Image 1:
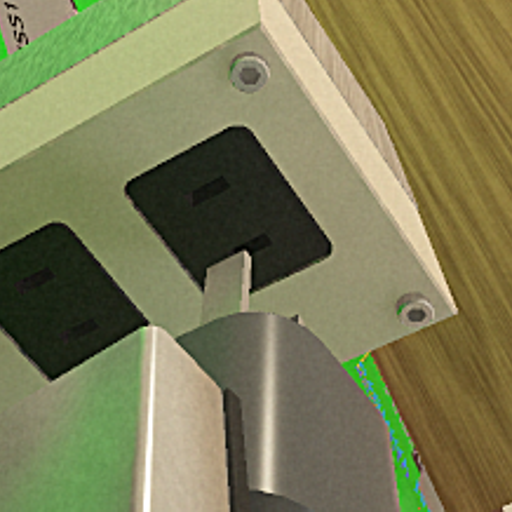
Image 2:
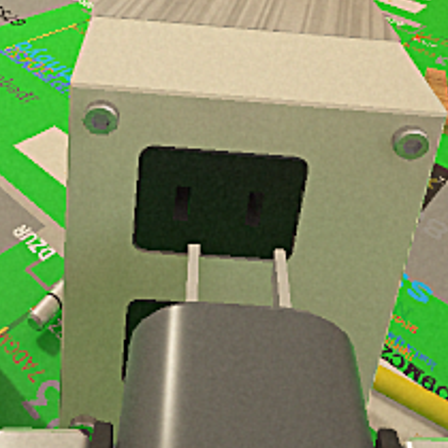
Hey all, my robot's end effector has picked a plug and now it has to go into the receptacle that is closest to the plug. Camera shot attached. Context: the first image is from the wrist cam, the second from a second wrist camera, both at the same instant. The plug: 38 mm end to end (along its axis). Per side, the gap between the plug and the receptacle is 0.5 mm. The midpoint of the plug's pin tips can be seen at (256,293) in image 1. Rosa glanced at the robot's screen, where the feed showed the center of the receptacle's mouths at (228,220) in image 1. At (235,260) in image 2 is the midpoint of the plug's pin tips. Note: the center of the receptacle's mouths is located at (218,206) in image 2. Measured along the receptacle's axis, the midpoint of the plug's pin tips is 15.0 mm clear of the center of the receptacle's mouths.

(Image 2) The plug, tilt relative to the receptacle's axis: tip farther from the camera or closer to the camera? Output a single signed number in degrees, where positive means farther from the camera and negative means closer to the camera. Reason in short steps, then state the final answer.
Tip at (235,260)
20 mm back along its center line: (238,395)
If it were straight, that would be at (247,387)
The difference has a component of 8.1 px farther from the camera
At about 5.74 px/mm, that's 8.1 / 5.74 = 1.4 mm
Its back end leans asin(1.4 / 20) = 4° that way, so its tip points closer to the camera
Answer: -4
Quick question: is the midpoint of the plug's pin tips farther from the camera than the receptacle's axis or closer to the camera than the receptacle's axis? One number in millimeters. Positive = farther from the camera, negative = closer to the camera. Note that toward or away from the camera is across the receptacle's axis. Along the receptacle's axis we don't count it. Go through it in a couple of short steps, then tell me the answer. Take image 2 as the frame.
Image 2: tip at (235,260), receptacle at (218,206)
Image 1: tip at (256,293), receptacle at (228,220)
Let g be the gap along the axis, d the offset away from image 2's camera, and s the offset to the right in image 2
s ≈ 2.1 mm
In image 2 it looks 7.7 mm out along the axis: 0.66 g + 0.75 d - 0.01 s = 7.7
In image 1 it looks 3.5 mm across the axis (right is positive): -0.75 d + 0.66 s = 3.5
Solving: g = 14.9 mm, d = -2.8 mm
Answer: -2.8
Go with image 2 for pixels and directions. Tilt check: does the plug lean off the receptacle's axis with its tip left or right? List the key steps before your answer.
Tip at (235,260)
20 mm back along its center line: (238,395)
If it were straight, that would be at (247,387)
The difference has a component of 9.0 px left
At about 8.18 px/mm, that's 9.0 / 8.18 = 1.1 mm
Its back end leans asin(1.1 / 20) = 3° that way, so its tip points right
Answer: Right
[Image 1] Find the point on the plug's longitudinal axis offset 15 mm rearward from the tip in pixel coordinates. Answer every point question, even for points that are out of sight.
(251,392)
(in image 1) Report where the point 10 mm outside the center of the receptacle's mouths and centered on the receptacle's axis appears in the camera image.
(230,267)
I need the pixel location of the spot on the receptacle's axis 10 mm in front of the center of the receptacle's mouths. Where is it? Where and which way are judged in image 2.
(221,250)
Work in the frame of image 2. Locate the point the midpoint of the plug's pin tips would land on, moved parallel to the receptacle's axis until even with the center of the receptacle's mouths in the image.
(229,192)
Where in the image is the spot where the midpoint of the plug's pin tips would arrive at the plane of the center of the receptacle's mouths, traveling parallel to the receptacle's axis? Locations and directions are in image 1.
(251,218)
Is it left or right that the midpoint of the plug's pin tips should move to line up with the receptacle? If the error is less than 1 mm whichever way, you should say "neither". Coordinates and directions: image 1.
Left
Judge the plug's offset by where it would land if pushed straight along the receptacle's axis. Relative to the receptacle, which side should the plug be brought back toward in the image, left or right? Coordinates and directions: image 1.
Left
